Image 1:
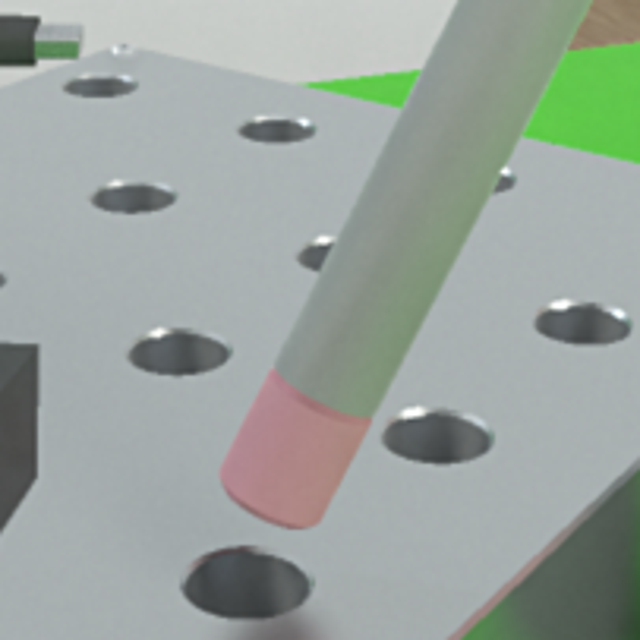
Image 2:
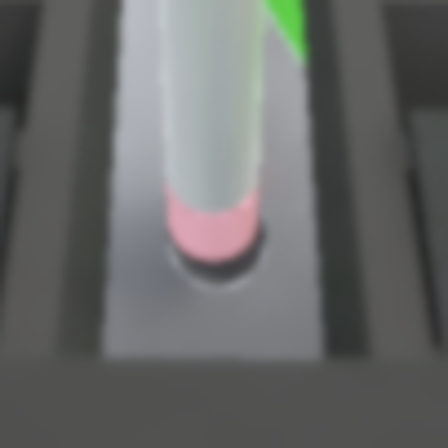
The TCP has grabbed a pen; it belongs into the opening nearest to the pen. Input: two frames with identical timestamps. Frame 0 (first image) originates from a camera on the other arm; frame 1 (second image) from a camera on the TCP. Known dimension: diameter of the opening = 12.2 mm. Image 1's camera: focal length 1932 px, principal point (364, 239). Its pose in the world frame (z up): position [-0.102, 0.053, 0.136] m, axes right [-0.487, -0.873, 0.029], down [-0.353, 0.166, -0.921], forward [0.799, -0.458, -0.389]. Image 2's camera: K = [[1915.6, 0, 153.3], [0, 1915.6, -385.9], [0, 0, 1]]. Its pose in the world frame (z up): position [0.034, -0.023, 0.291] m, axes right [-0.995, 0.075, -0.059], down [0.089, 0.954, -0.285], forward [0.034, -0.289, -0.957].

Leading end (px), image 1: (265, 504)
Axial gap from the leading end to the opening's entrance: 8.0 mm
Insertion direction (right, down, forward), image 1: [-0.03, 0.92, 0.39]
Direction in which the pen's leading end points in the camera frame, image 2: [0.02, 0.69, 0.73]
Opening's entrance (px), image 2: (218, 236)
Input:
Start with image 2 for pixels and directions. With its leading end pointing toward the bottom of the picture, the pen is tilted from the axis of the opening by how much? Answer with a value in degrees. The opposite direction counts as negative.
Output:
27
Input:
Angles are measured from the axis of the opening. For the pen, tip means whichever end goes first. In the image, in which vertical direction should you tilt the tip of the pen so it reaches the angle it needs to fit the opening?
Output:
Up
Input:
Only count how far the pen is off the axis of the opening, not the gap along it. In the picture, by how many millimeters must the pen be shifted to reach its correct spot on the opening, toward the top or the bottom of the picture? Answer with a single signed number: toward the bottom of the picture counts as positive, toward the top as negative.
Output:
+2.0 mm
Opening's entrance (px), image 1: (247, 581)
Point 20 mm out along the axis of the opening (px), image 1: (248, 399)
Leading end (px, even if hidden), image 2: (212, 220)
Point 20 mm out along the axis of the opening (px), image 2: (213, 240)
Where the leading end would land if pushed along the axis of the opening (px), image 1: (264, 575)
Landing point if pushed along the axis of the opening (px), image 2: (214, 219)
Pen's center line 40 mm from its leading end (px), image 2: (212, 54)
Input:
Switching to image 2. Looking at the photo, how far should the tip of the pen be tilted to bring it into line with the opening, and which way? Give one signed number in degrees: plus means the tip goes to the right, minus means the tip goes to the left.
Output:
2°
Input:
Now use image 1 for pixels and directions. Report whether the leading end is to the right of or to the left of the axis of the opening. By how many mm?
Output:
Right, 1.7 mm
